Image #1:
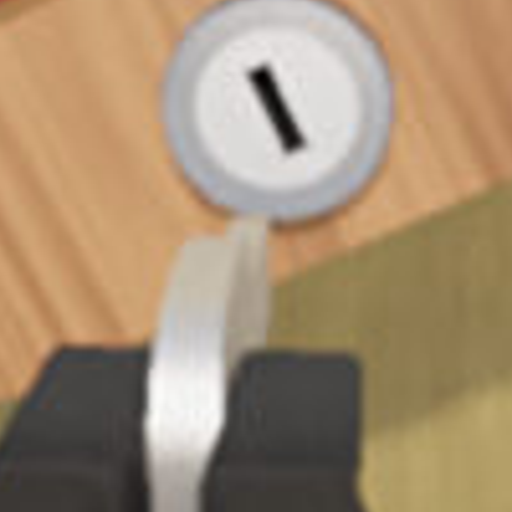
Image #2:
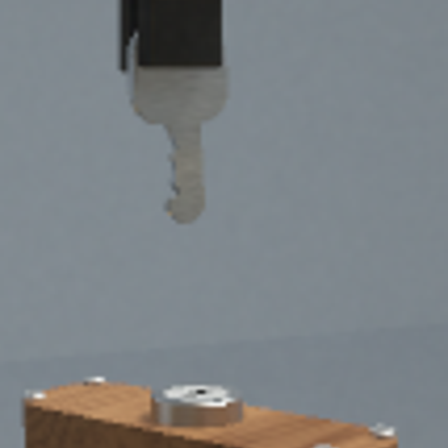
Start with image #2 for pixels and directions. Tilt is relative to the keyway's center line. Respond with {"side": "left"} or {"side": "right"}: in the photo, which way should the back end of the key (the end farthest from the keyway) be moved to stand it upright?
{"side": "right"}
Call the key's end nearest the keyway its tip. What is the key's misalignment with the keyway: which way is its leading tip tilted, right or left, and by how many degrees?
Right, 2 degrees
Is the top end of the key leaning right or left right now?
Left
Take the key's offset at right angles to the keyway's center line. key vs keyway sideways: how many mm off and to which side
1.8 mm, left
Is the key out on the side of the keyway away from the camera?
No
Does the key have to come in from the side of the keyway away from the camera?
No
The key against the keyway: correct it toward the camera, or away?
away
